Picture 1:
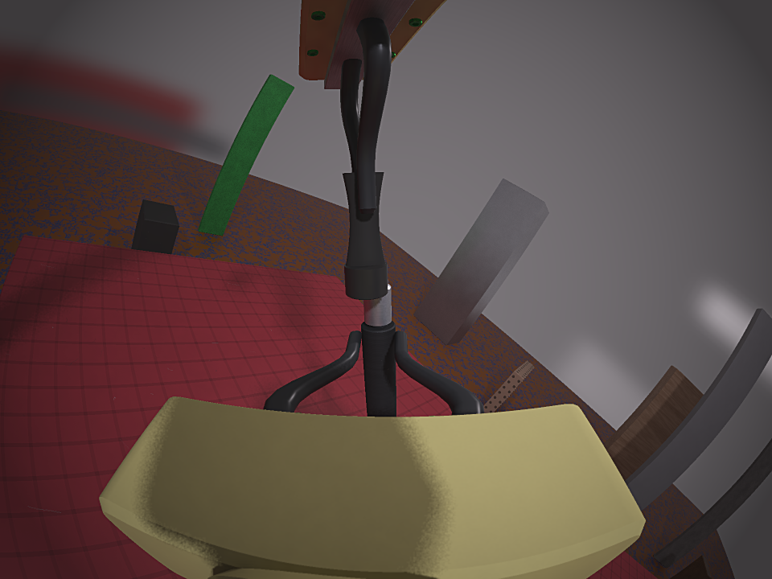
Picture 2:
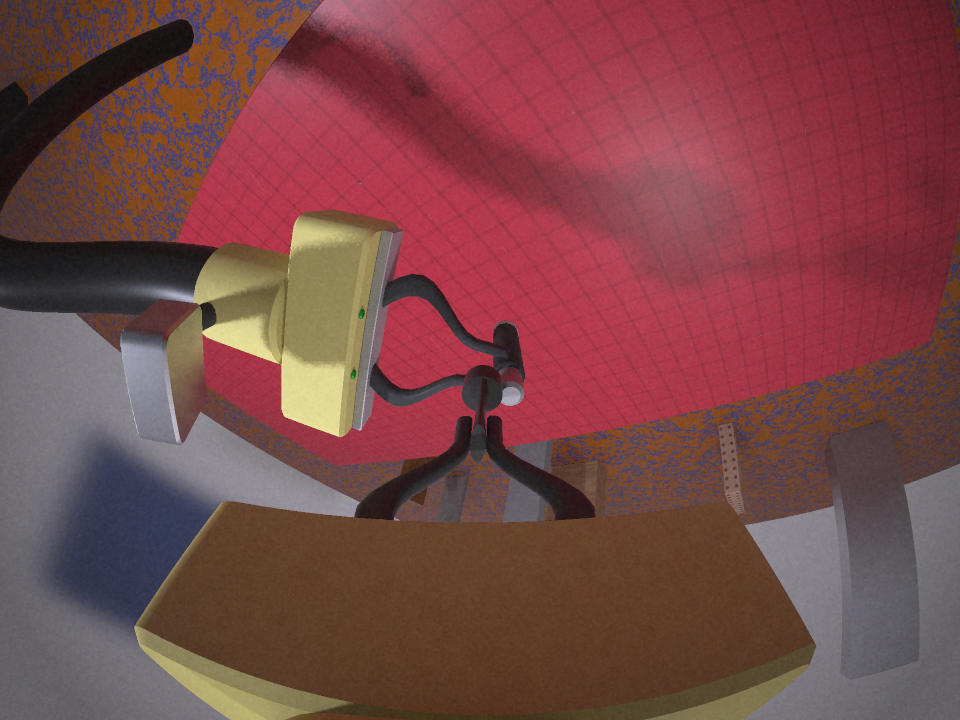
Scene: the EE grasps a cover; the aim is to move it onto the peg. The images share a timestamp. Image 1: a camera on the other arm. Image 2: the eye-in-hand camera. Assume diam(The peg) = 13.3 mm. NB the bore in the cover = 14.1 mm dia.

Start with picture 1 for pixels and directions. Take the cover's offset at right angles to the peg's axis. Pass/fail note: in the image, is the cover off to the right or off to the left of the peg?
Off to the left
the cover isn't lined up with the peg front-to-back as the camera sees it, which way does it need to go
back, away from the camera
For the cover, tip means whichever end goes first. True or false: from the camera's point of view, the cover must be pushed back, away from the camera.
True
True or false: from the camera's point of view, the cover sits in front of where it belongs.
True
